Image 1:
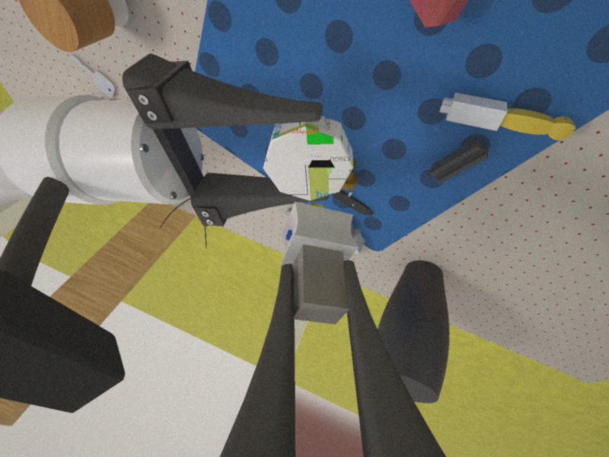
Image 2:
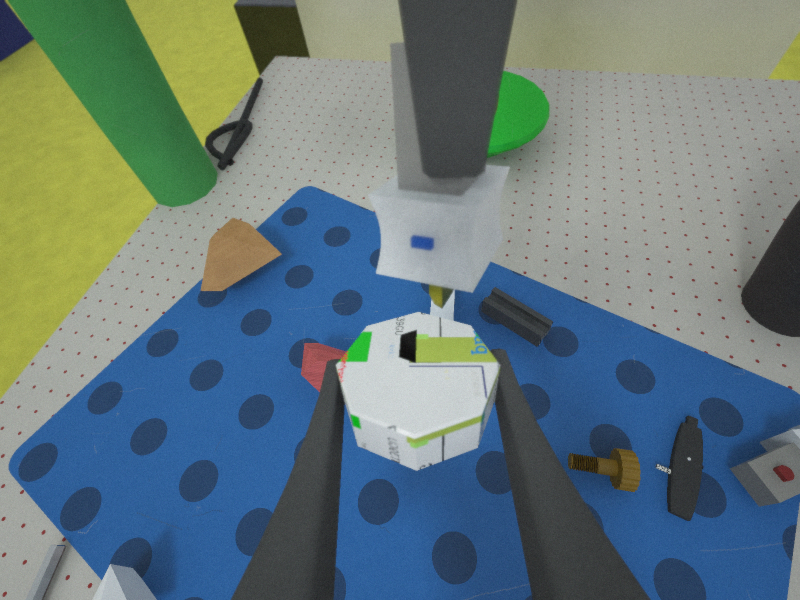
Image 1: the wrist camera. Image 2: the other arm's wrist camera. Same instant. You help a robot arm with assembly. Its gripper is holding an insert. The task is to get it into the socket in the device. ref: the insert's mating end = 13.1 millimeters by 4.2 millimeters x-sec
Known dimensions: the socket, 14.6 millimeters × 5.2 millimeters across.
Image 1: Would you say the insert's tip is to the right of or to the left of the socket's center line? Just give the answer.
Left
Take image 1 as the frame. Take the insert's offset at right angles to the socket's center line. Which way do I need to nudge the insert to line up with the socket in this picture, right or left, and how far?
Right, 1.9 mm
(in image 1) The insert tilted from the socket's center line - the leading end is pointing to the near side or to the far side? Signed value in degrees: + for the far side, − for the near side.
0
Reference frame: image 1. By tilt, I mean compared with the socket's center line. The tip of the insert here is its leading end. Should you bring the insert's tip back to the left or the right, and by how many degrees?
The right, 5°
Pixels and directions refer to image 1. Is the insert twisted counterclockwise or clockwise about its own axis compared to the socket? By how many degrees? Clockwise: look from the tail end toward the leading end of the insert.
Clockwise, 22 deg
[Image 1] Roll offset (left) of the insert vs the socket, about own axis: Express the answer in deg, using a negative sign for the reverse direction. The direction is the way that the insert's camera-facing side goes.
-22
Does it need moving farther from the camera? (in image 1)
No.
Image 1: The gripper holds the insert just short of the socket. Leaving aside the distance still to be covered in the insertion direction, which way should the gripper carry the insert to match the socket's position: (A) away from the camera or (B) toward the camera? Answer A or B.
B
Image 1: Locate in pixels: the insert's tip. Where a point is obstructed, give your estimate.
[315, 205]
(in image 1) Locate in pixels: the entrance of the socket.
[321, 163]
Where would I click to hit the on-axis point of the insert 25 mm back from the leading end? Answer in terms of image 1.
[317, 244]
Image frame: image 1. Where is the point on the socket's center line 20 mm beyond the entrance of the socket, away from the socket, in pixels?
[320, 189]
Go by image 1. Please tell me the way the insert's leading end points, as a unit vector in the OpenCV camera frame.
[-0.02, -0.75, 0.66]
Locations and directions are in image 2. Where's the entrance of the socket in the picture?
[407, 345]
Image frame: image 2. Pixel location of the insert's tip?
[442, 299]
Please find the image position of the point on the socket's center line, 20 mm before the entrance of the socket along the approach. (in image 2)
[404, 294]
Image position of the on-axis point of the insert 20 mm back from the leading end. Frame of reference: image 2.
[443, 230]
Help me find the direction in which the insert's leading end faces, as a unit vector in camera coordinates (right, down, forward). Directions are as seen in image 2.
[0.04, 0.83, 0.56]
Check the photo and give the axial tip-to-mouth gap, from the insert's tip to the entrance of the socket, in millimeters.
20.2 mm
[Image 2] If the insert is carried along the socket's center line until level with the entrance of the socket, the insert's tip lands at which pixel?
[442, 351]
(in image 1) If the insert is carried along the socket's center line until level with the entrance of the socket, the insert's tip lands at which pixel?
[316, 179]
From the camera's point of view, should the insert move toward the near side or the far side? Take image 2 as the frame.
Toward the far side.
